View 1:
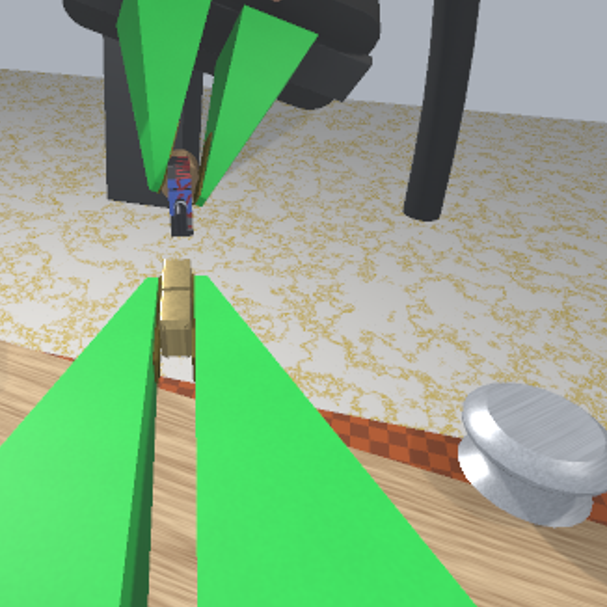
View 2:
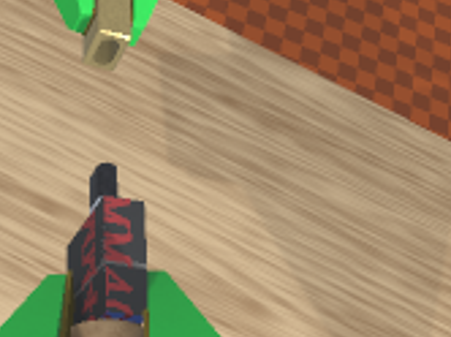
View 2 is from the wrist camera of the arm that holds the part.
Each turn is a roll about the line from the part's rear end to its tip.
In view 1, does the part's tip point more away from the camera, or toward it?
toward

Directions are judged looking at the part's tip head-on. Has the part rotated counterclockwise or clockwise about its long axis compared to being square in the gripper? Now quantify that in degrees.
counterclockwise, 23°
